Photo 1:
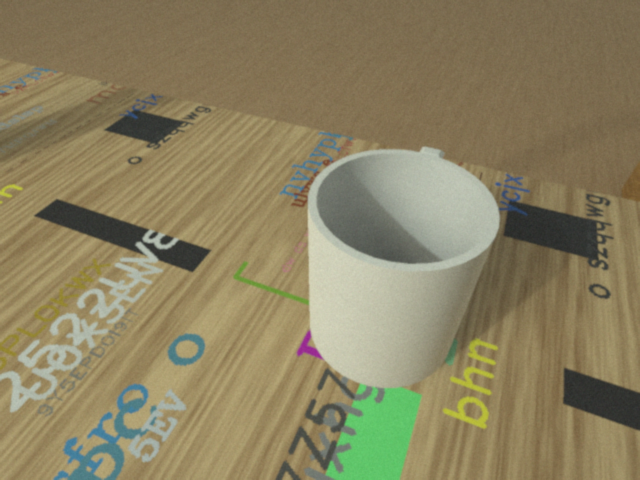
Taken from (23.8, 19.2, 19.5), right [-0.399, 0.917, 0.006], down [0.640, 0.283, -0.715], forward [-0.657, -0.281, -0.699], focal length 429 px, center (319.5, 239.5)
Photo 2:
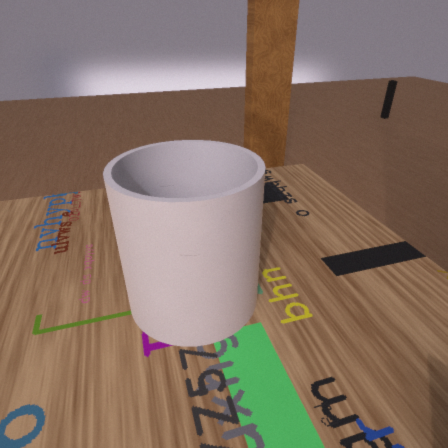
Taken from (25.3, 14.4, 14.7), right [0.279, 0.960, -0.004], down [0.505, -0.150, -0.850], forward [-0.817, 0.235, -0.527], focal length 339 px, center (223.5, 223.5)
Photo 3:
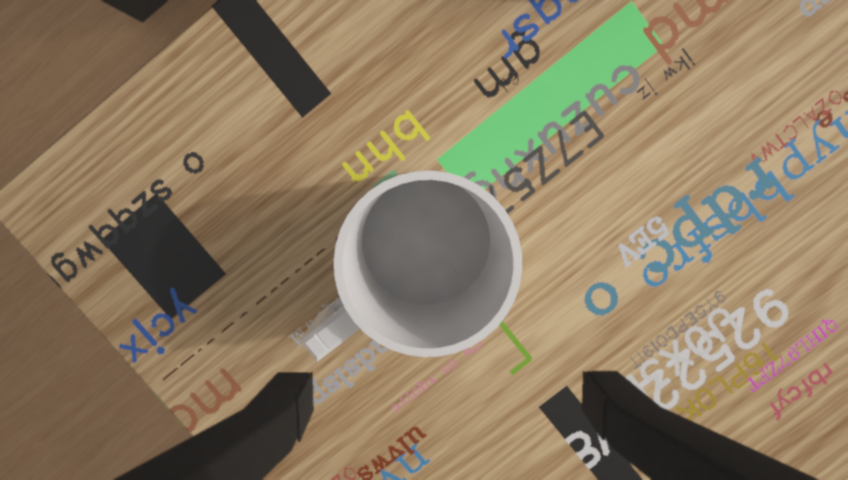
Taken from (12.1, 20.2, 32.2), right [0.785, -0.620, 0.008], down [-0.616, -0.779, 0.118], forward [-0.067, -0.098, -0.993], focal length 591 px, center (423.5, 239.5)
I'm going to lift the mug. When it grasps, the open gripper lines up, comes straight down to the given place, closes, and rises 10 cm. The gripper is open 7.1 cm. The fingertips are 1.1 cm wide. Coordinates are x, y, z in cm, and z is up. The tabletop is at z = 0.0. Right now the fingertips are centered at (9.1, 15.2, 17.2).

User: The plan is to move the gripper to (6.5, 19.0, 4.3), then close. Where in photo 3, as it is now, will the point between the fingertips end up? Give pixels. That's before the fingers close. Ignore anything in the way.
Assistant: (343, 262)

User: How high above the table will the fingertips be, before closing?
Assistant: 4.3 cm

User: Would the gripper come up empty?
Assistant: No.

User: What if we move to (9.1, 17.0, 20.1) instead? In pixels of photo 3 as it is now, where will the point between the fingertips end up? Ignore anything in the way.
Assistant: (402, 377)

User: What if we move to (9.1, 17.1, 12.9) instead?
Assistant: (404, 298)
